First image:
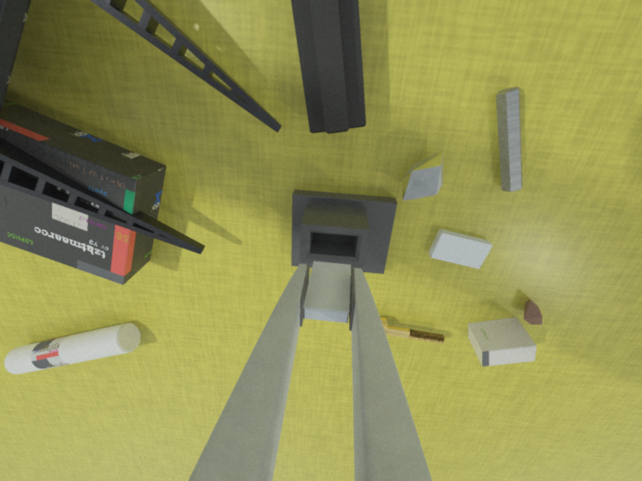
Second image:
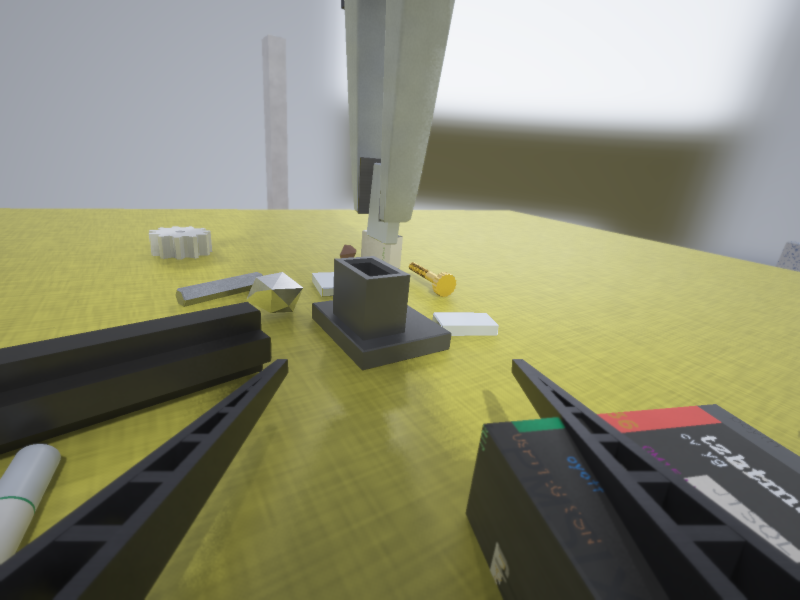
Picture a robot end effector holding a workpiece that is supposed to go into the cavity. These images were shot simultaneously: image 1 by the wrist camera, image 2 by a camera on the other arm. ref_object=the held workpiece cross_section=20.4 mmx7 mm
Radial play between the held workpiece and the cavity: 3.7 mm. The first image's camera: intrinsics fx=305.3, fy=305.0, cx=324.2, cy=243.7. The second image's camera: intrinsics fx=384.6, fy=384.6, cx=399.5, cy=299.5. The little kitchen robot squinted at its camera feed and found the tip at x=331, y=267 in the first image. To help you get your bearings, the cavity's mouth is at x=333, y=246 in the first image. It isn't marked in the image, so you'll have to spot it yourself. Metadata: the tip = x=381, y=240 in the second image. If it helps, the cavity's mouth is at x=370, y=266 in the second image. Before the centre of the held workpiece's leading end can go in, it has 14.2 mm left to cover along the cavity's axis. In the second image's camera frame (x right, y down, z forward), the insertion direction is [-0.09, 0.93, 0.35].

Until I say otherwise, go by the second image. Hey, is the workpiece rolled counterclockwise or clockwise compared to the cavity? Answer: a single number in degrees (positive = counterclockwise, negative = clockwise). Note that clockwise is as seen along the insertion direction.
0

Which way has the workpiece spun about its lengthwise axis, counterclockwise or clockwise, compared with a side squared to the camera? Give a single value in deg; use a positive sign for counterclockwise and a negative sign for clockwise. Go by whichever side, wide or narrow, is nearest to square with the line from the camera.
32

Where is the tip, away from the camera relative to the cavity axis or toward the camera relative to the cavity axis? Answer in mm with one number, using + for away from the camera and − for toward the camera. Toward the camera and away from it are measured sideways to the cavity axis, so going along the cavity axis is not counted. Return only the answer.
2.8

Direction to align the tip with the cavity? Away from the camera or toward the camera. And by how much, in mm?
toward, 2.8 mm

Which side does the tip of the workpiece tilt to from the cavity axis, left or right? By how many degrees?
left, 3°

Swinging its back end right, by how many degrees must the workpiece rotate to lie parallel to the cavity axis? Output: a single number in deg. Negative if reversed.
-3

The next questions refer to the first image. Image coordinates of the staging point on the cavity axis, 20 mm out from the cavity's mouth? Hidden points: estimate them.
x=331, y=264

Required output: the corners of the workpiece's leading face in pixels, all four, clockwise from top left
x=315, y=261, x=349, y=264, x=348, y=273, x=314, y=269

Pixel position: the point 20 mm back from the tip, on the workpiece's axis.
x=328, y=290

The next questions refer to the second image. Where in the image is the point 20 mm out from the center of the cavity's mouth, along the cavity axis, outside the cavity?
x=373, y=229

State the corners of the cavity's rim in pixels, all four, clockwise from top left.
x=347, y=260, x=370, y=259, x=395, y=272, x=371, y=275

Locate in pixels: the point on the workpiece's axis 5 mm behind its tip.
x=382, y=230

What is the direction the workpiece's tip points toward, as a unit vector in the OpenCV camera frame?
[-0.14, 0.93, 0.35]

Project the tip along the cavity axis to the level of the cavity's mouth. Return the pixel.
x=379, y=265

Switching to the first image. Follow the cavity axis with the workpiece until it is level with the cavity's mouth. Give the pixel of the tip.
x=332, y=254

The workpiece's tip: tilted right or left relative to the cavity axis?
right

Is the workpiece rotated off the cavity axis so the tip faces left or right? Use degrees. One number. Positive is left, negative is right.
-2

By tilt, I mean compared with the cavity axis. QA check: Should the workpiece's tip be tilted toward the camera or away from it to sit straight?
The tip should be tilted 2° away from the camera.
